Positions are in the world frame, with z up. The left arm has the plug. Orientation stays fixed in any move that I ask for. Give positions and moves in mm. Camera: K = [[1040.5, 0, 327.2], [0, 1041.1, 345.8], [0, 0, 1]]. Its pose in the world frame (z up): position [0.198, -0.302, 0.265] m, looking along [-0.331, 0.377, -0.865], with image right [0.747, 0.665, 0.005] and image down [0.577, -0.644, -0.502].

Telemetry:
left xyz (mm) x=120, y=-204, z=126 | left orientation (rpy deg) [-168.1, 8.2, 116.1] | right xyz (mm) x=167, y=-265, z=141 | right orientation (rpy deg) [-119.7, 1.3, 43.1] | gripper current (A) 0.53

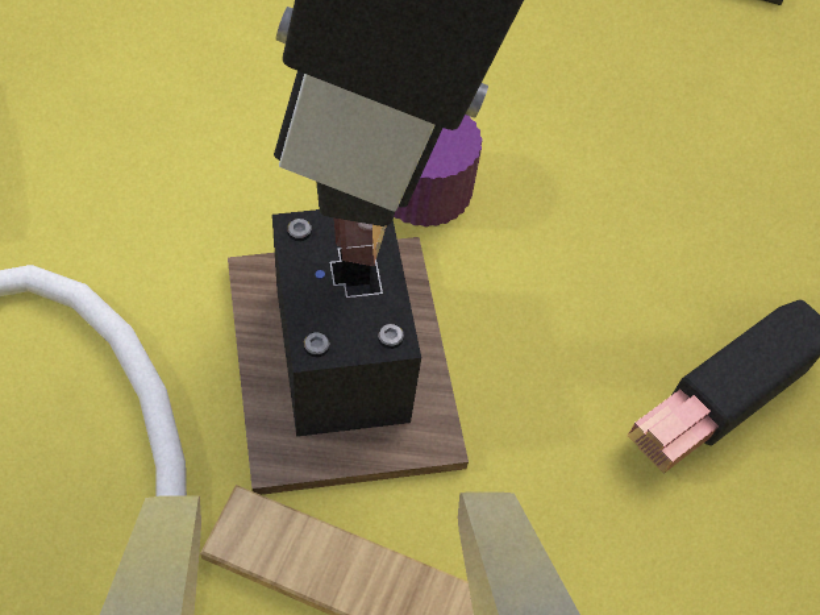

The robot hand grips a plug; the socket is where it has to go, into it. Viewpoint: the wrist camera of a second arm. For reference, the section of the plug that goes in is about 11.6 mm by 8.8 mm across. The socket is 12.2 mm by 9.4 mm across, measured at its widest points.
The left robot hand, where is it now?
x=120, y=-204, z=126

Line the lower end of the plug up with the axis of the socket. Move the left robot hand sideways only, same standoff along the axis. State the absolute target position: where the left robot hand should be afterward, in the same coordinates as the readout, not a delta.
x=120, y=-205, z=126

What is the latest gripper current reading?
0.53 A
